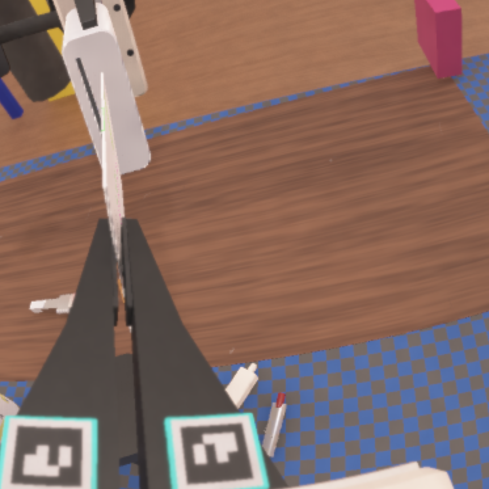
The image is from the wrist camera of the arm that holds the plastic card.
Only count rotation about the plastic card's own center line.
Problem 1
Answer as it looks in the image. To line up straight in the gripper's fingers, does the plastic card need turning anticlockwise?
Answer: No
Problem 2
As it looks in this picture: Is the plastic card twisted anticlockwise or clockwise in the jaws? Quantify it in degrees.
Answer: 10.5° anticlockwise
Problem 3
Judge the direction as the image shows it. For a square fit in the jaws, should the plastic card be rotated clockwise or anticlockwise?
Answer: Clockwise
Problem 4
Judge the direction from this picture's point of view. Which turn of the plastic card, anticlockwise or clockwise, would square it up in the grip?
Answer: Clockwise
